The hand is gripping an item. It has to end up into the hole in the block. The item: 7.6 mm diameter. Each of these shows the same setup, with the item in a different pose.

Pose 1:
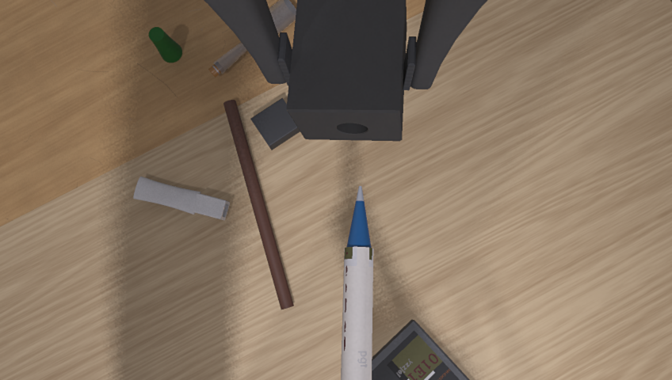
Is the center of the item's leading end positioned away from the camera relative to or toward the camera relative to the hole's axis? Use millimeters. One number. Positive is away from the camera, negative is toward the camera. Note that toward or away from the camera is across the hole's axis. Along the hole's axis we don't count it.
-6.6

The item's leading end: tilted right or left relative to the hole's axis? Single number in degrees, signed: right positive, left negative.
-2
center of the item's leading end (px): [360, 186]
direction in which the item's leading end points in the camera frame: [0.03, -0.97, 0.22]
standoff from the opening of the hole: 18.4 mm

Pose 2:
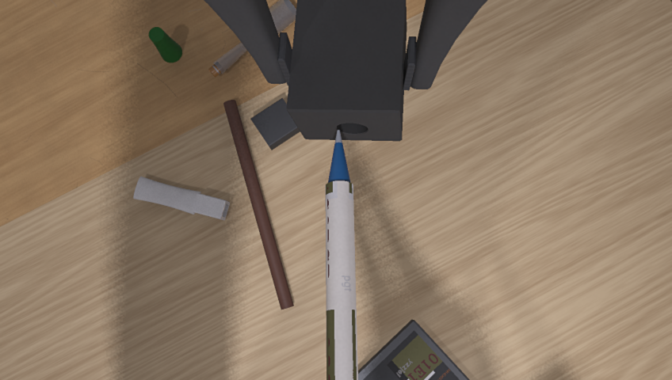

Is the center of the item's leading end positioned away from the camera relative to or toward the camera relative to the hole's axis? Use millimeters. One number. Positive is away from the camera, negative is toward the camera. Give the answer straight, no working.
-2.5

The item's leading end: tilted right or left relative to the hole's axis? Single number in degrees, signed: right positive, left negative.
-5
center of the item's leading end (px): [338, 130]
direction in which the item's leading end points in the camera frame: [-0.01, -0.94, 0.34]
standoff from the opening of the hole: 1.7 mm

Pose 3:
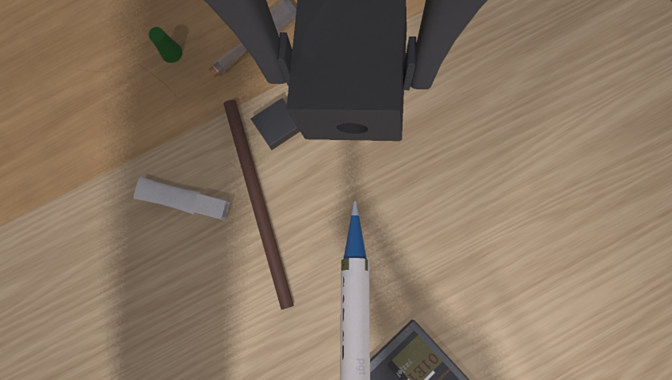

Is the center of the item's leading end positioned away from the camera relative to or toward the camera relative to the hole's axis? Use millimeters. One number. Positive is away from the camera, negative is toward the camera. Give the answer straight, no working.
1.1

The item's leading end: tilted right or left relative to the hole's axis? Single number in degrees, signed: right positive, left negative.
-3
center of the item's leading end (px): [355, 201]
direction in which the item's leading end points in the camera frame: [0.01, -0.95, 0.31]
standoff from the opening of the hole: 21.1 mm

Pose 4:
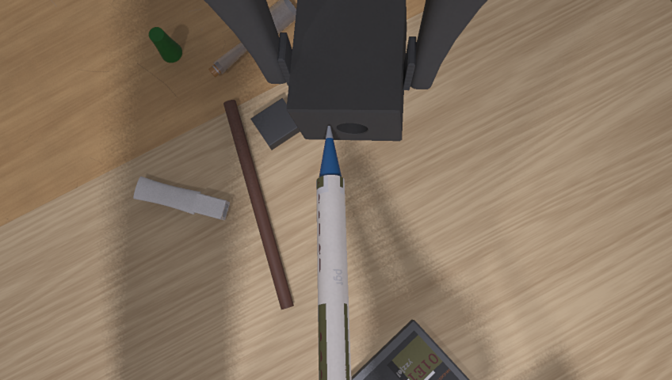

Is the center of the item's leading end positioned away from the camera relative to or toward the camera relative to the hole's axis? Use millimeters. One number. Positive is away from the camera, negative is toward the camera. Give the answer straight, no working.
-3.1

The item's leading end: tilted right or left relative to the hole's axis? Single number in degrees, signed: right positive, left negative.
-5
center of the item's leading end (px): [329, 126]
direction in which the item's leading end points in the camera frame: [-0.03, -0.93, 0.38]
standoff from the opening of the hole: 0.9 mm

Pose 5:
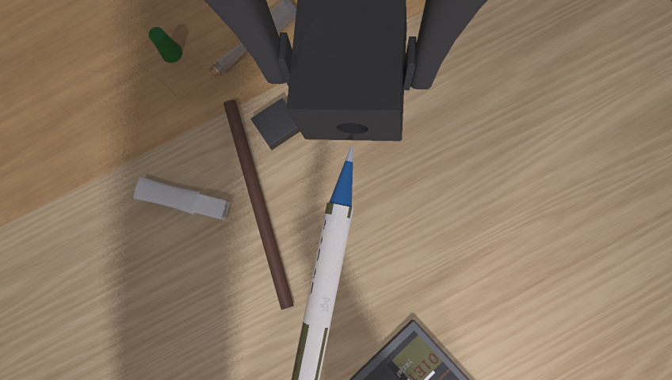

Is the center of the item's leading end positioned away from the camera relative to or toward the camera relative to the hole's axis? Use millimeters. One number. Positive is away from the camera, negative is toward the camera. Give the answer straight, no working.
-3.0

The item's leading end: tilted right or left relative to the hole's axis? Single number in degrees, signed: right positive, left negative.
7
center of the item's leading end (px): [351, 147]
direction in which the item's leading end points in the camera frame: [0.20, -0.98, 0.04]
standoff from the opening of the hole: 6.4 mm

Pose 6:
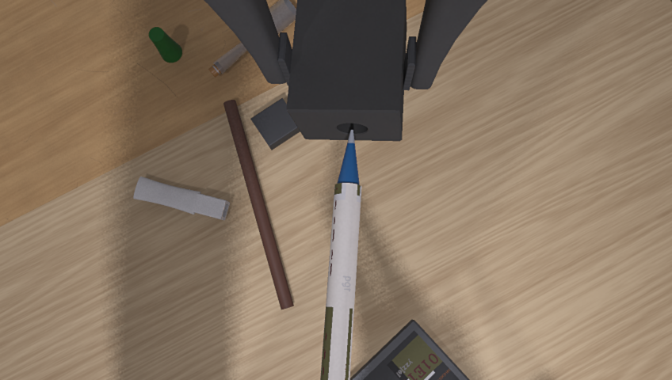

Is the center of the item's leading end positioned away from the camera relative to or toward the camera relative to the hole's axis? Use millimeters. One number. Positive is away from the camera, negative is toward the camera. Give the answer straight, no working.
0.0

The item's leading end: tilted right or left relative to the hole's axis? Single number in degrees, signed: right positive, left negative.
0
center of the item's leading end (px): [352, 130]
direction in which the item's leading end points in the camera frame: [0.07, -0.97, 0.23]
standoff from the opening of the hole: 0.4 mm

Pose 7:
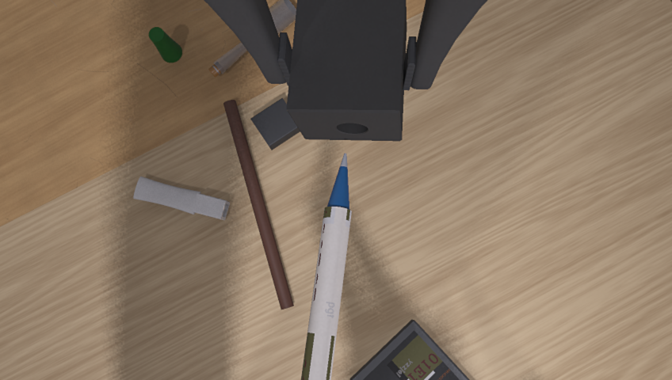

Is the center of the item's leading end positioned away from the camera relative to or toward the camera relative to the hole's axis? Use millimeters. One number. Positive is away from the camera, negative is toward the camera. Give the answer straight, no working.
0.1

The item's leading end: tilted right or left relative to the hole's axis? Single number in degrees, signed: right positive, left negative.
3
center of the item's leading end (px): [345, 153]
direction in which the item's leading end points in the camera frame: [0.13, -0.96, 0.27]
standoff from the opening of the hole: 7.5 mm

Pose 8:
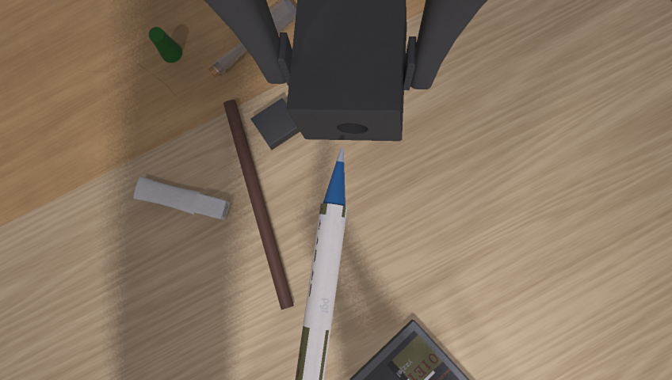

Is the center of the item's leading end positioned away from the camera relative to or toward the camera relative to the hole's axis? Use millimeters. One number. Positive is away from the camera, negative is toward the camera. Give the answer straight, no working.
-1.3

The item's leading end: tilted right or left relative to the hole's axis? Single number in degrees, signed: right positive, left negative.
4
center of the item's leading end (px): [342, 147]
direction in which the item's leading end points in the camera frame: [0.14, -0.98, 0.13]
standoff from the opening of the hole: 6.3 mm
